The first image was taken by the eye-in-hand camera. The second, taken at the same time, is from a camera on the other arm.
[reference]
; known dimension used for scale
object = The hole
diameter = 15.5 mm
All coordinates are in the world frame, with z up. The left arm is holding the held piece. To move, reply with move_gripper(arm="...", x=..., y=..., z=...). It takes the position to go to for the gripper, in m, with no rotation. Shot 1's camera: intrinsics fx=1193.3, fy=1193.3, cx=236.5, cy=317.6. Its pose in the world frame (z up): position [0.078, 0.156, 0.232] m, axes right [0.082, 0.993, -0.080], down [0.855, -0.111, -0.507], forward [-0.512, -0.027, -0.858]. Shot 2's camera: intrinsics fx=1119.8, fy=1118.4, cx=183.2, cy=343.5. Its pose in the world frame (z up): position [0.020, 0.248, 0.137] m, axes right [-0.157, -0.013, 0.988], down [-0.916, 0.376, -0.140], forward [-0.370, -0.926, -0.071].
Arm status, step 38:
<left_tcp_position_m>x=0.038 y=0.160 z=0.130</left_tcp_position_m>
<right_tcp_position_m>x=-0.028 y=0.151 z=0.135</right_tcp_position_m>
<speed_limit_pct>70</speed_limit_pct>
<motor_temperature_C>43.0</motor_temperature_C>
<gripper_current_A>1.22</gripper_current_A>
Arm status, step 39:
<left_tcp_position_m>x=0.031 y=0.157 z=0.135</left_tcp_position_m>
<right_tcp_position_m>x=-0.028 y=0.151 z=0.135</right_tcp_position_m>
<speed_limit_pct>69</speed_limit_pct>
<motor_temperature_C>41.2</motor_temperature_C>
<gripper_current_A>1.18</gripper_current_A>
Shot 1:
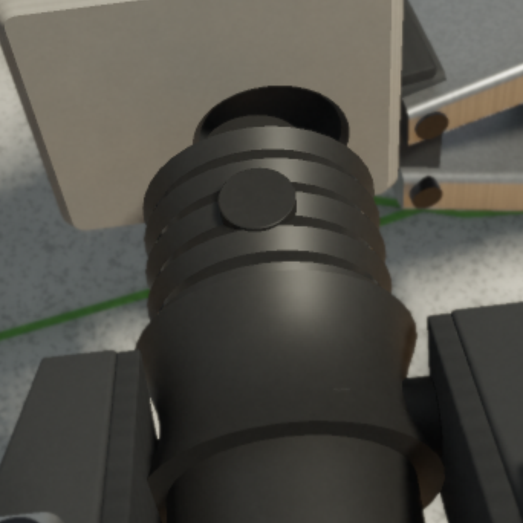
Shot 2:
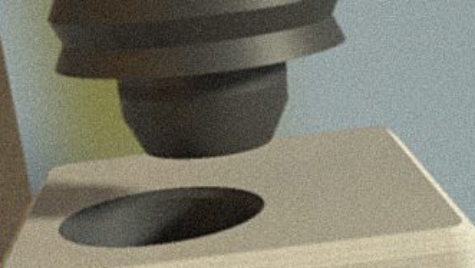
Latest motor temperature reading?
41.2 C

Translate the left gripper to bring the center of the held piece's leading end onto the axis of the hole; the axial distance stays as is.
move_gripper(arm="left", x=0.031, y=0.159, z=0.131)
